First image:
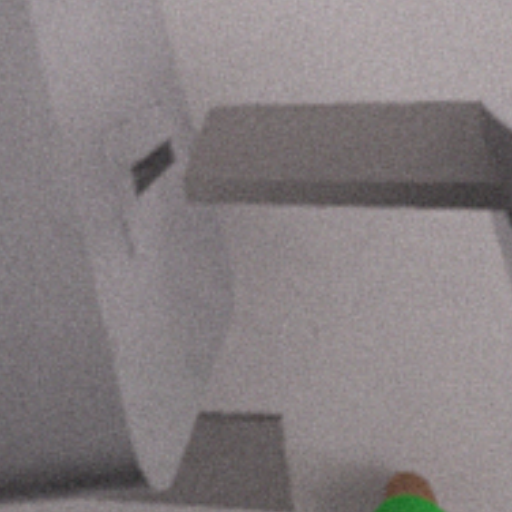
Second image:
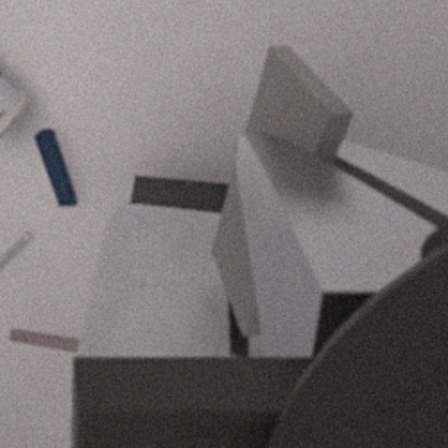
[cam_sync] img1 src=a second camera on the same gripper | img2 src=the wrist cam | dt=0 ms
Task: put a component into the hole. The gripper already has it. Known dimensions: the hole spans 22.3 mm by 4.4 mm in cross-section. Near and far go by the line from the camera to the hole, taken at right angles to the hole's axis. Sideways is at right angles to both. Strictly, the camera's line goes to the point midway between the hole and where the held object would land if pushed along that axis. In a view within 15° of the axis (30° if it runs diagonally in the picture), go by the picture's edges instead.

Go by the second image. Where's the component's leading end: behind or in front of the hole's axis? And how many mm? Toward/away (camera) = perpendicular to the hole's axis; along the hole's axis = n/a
0.2 mm behind
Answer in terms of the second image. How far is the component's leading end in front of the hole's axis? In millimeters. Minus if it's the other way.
-0.2
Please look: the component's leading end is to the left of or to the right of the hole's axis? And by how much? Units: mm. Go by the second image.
0.9 mm left
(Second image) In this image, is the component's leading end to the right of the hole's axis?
no
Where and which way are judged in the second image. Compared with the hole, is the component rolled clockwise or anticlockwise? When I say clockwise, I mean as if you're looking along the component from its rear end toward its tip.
anticlockwise
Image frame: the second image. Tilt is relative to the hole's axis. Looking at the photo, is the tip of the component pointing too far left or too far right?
It's pointing too far left.
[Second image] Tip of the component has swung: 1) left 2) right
1
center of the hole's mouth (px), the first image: (155, 165)
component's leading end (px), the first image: (198, 149)
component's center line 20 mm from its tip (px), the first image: (327, 149)
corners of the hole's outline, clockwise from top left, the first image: (130, 168), (169, 137), (176, 162), (138, 199)
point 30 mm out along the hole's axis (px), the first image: (340, 123)
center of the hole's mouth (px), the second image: (237, 311)
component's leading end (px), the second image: (233, 290)
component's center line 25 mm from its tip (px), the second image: (255, 226)
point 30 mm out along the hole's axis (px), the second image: (235, 229)
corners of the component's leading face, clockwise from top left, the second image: (210, 251), (225, 251), (259, 336), (242, 336)
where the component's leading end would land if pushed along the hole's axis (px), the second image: (233, 309)
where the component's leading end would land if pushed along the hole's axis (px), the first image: (154, 159)
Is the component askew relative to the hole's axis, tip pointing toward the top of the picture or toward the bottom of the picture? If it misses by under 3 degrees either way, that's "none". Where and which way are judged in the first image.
up
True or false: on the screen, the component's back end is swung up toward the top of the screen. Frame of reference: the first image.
False
